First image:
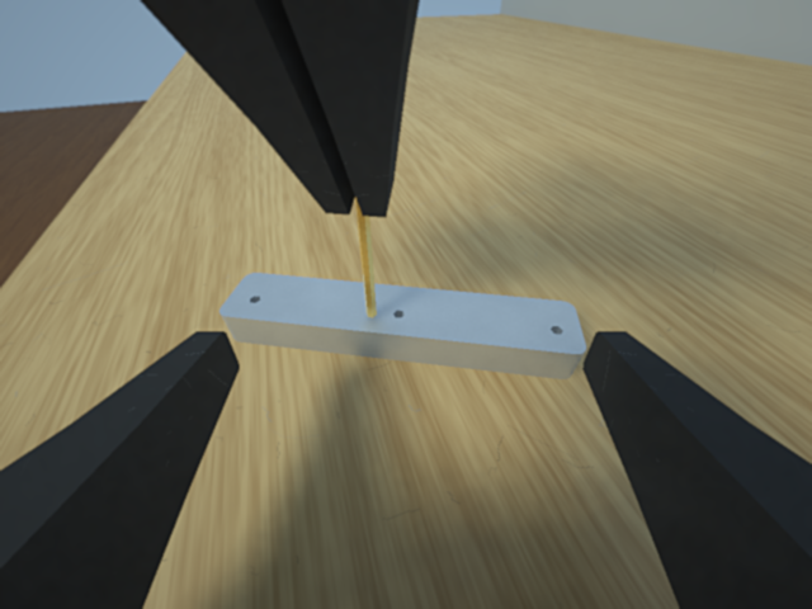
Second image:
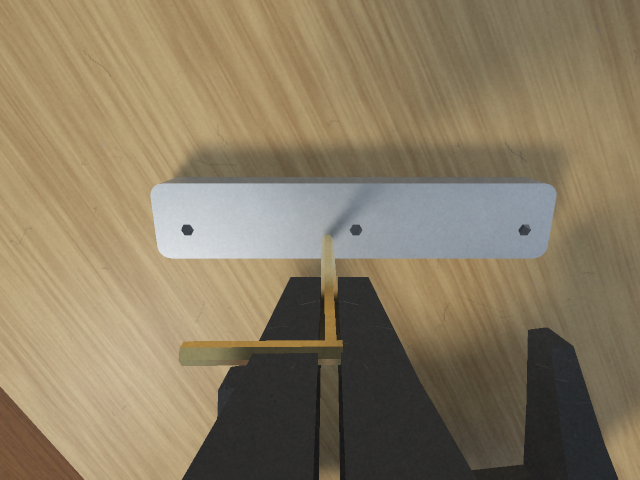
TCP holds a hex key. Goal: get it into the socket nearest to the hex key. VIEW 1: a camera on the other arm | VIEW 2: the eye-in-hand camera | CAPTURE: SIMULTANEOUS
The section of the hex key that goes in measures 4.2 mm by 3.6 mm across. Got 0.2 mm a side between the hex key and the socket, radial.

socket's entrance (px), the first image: (399, 314)
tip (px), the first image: (371, 314)
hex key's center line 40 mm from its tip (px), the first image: (363, 223)
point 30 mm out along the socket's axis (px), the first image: (396, 252)
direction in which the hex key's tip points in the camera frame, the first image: [-0.01, 0.74, 0.67]
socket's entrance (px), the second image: (356, 230)
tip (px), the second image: (327, 239)
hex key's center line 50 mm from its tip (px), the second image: (329, 296)
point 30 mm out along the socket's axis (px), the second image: (362, 258)
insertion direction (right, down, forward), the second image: [0.00, -0.30, 0.95]
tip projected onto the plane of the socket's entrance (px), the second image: (327, 238)
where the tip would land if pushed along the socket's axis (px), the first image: (371, 317)
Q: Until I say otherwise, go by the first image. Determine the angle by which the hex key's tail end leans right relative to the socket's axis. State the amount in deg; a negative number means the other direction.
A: +1
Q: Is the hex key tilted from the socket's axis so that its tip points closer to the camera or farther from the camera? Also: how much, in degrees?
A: closer, 1°
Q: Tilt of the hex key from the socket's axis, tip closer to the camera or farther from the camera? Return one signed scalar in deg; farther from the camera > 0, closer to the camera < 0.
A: -1
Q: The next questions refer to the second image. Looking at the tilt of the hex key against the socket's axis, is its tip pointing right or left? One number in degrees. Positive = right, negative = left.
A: -1
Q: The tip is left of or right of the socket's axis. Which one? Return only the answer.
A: left
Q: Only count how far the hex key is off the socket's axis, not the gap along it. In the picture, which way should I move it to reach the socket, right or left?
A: right
